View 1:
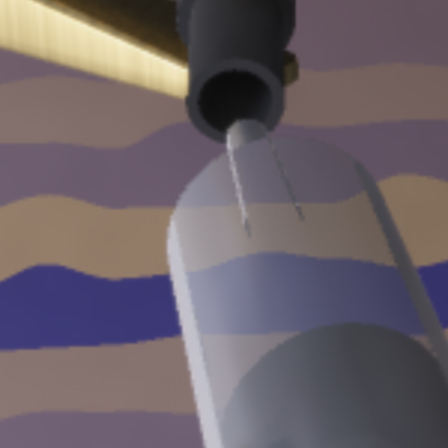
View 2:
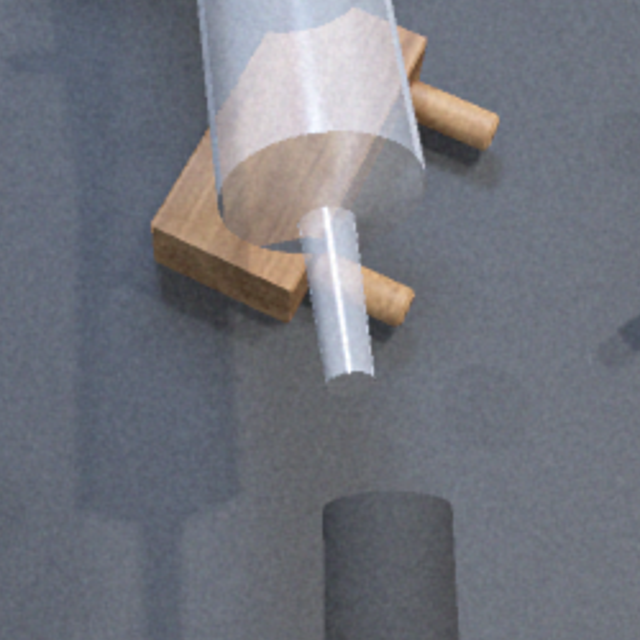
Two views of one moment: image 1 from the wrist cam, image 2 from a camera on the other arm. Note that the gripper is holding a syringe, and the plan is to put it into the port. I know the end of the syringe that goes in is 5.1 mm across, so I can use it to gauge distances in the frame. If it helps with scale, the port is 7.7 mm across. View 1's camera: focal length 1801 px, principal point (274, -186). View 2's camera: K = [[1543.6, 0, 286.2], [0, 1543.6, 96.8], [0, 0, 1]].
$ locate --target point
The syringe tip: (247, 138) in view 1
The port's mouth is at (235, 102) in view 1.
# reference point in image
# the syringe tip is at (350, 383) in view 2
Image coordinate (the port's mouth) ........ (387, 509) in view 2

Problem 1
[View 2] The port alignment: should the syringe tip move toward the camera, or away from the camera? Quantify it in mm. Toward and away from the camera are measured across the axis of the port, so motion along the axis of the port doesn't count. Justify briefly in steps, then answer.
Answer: View 2: tip at (350, 383), port at (387, 509)
View 1: tip at (247, 138), port at (235, 102)
Let g be the gap along the axis, d the offset away from view 2's camera, and s the offset to the right in view 2
s ≈ -2.7 mm
In view 2 it looks 10.1 mm out along the axis: 0.96 g - 0.26 d = 10.1
In view 1 it looks 1.2 mm across the axis (right is positive): 1.0 d - 0.02 s = 1.2
Solving: g = 10.8 mm, d = 1.1 mm
So: toward, 1.1 mm
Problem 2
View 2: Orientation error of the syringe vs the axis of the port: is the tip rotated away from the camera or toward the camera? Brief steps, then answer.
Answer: Tip at (350, 383)
30 mm back along its center line: (308, 102)
If it were straight, that would be at (343, 74)
The difference has a component of 22.6 px away from the camera
At about 5.43 px/mm, that's 22.6 / 5.43 = 4.2 mm
Its rear end leans asin(4.2 / 30) = 8° that way, so its tip points toward the camera
So: toward
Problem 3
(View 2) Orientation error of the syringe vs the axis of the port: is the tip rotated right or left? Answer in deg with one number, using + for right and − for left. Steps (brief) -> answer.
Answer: Tip at (350, 383)
30 mm back along its center line: (308, 102)
If it were straight, that would be at (343, 74)
The difference has a component of 36.7 px left
At about 10.65 px/mm, that's 36.7 / 10.65 = 3.4 mm
Its rear end leans asin(3.4 / 30) = 7° that way, so its tip points right
So: +7
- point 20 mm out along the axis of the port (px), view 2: (379, 275)
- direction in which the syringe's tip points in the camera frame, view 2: [0.11, 0.78, -0.62]
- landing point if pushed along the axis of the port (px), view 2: (353, 513)
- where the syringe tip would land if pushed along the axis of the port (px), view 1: (247, 79)
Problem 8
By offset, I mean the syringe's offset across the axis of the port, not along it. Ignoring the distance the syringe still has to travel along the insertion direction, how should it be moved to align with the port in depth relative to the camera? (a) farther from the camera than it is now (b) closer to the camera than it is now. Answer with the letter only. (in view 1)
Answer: a
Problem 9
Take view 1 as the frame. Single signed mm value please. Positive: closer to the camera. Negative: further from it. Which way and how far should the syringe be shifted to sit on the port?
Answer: -2.7
